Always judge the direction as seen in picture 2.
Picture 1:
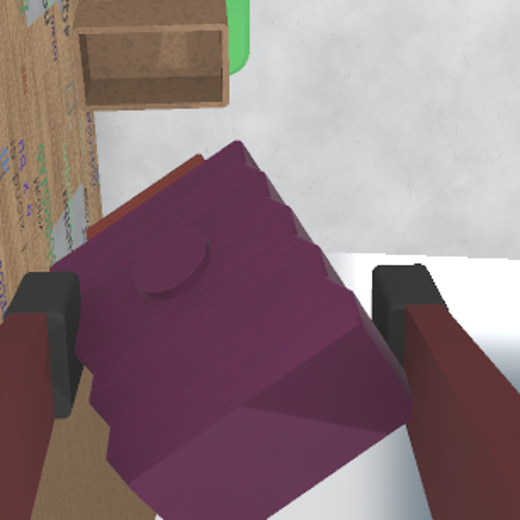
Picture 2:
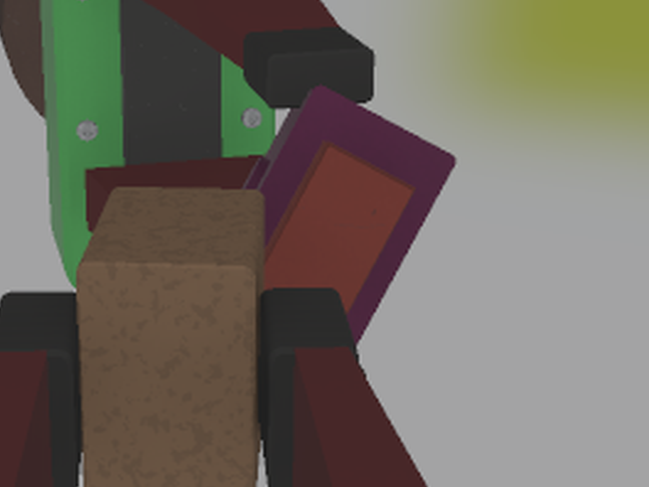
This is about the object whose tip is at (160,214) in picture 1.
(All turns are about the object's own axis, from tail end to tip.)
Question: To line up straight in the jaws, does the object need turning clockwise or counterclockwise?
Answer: counterclockwise
